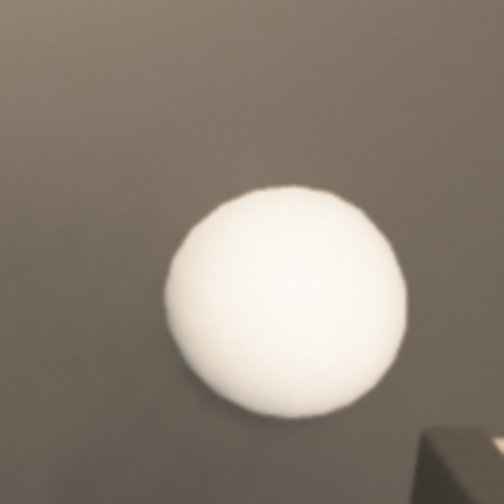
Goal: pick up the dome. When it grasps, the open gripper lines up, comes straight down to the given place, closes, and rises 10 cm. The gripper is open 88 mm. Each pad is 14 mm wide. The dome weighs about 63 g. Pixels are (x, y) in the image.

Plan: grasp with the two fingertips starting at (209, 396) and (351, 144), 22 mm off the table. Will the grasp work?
No.
